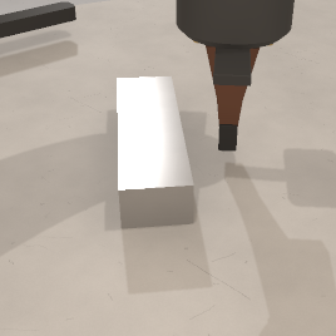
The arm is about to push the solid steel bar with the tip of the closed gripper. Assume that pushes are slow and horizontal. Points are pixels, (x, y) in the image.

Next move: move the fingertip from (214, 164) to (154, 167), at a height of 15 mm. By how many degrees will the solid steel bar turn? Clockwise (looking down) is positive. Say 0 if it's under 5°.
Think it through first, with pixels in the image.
In the image, it goes mostly left.
The center of mass is at (150, 141).
The push's line passes below the center of mass.
Pushing left, below the center of mass, turns it clockwise.
Answer: 19
